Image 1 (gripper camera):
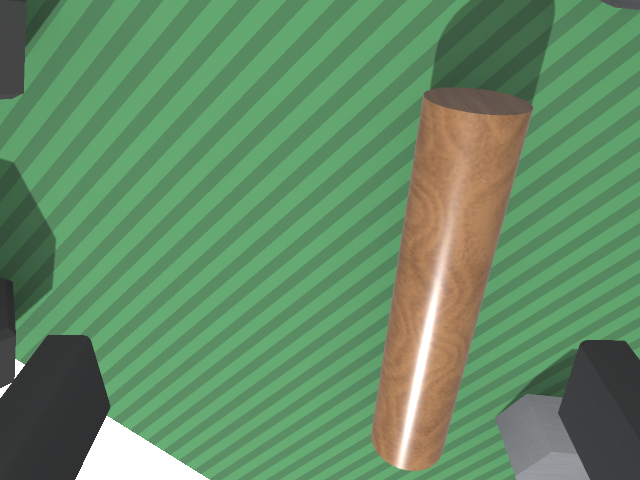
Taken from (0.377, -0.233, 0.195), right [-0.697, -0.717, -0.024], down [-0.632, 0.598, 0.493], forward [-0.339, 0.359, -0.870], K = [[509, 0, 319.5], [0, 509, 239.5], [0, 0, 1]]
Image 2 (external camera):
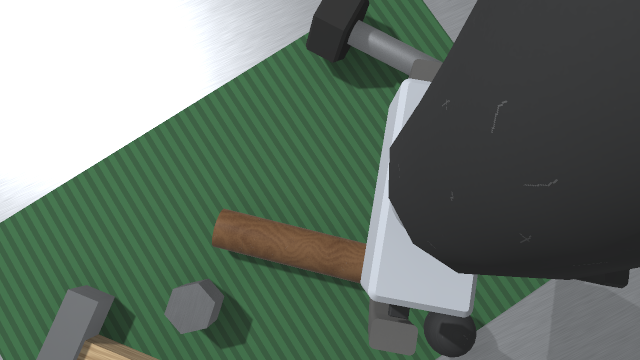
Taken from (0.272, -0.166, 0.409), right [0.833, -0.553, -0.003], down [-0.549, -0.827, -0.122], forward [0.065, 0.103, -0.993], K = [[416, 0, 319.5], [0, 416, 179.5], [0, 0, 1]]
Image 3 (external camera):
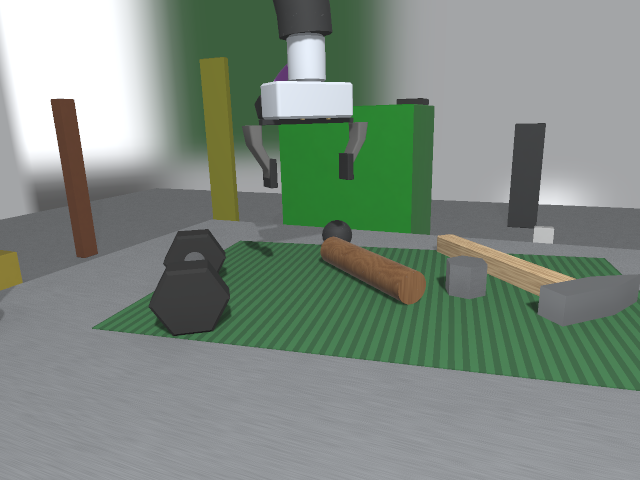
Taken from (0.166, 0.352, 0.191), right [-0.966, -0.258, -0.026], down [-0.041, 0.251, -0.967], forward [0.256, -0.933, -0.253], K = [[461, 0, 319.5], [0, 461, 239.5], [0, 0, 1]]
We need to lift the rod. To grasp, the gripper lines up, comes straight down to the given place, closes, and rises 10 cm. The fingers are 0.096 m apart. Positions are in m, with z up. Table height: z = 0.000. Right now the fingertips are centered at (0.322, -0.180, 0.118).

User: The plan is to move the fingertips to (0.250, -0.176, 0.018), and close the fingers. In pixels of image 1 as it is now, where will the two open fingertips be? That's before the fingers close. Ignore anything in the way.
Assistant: (329, 302) and (555, 304)

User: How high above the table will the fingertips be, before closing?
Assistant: 0.018 m

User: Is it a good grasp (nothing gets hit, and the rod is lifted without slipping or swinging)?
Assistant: Yes.

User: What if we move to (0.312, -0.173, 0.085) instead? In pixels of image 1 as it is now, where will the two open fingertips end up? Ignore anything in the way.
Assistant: (165, 320) and (518, 323)

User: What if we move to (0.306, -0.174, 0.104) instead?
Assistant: (167, 381) and (560, 386)
